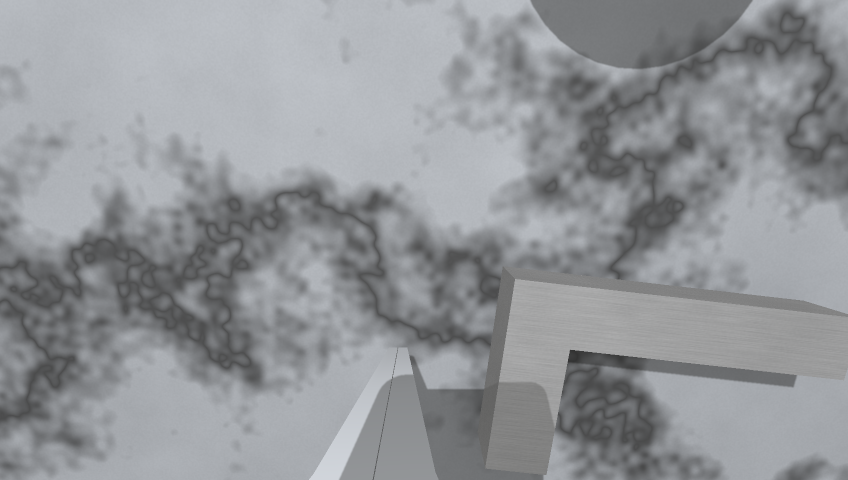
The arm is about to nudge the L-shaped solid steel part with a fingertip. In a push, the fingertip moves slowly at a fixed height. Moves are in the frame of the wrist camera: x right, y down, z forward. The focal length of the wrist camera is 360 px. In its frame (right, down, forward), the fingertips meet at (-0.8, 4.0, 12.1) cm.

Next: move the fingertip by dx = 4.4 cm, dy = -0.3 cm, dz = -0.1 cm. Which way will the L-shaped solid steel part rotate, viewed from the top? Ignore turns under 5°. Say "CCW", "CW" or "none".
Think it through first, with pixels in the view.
The push goes from (398, 358) to (531, 350).
In the view, it goes mostly right.
The center of mass is at (620, 342). Projected to the push's height, it's at (626, 346).
The push's line passes through the center of mass.
Pushing right, through the center of mass, slides it with almost no turn.
Answer: none

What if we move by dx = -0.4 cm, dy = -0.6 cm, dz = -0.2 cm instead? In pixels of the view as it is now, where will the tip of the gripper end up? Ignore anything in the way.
(385, 343)
